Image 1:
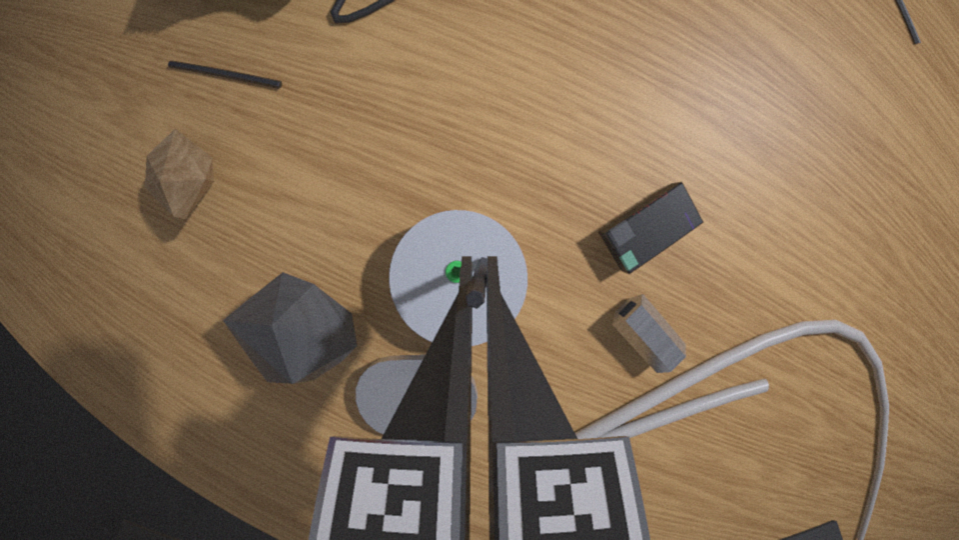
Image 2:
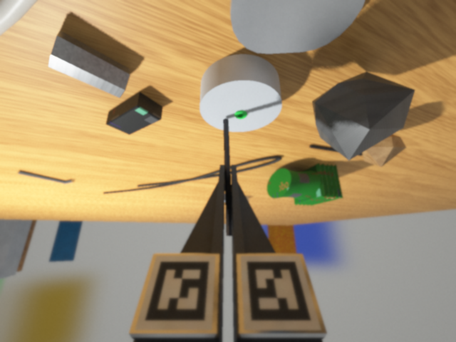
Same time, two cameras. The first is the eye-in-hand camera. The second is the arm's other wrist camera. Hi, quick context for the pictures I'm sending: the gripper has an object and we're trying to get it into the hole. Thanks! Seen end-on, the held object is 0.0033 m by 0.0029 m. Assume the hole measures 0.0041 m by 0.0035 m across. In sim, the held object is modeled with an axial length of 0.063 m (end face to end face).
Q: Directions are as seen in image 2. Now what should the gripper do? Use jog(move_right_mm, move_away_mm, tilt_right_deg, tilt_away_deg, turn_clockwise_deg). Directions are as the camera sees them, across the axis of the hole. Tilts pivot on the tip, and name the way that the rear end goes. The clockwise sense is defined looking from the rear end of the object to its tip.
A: jog(8.4, -2.9, -1, 0, -6)
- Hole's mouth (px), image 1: [456, 272]
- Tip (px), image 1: [483, 261]
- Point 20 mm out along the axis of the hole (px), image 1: [451, 281]
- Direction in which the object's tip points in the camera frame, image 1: [0.03, -0.12, 0.99]
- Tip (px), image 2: [225, 119]
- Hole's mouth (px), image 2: [240, 116]
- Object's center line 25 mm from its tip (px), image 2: [227, 160]
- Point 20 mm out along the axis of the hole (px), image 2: [242, 148]
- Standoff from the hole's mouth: 0.2 mm
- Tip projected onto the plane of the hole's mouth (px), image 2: [225, 119]
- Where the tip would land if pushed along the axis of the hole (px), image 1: [483, 261]
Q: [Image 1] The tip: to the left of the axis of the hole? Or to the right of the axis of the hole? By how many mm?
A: Right, 8.3 mm
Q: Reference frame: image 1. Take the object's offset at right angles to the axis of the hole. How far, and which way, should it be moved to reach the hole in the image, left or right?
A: 8.3 mm left
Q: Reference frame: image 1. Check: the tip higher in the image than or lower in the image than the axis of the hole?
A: Higher
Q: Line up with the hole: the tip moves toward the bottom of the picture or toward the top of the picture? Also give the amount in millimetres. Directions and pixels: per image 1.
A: Down, 3.2 mm
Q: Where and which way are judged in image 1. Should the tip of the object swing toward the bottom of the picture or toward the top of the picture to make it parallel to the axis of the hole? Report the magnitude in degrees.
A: Up, 0.3°
